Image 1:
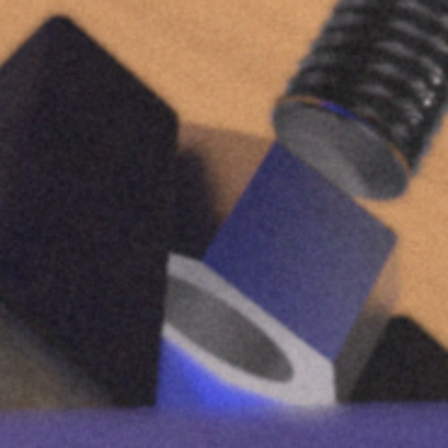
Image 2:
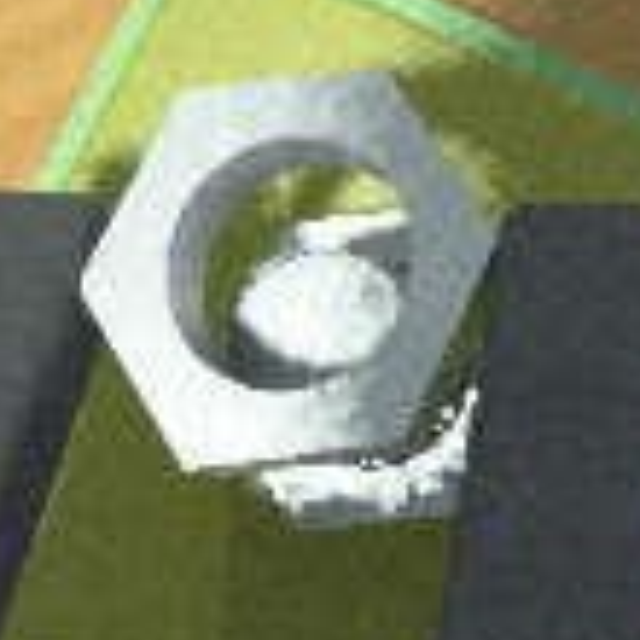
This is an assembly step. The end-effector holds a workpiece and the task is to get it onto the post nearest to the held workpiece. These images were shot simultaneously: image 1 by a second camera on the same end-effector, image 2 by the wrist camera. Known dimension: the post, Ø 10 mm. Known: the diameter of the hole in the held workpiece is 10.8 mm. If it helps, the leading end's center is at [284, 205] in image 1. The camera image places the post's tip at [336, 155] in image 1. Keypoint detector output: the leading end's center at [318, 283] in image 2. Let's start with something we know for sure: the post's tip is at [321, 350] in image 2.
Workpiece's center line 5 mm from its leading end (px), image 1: [243, 275]
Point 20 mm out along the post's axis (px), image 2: [248, 331]
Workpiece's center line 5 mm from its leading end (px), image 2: [301, 270]
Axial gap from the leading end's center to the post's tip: 3 mm
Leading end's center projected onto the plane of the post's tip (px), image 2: [329, 288]
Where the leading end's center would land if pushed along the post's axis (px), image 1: [310, 160]
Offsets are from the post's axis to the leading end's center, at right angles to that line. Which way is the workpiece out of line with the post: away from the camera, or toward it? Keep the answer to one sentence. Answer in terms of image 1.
It is out of line away from the camera.
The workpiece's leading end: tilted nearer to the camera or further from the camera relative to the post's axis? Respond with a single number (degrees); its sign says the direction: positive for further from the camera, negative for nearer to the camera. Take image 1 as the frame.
-2.8
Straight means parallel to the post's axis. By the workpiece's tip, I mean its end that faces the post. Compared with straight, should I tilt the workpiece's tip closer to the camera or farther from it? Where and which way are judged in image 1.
Farther from the camera.
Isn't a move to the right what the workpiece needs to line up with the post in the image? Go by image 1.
Yes
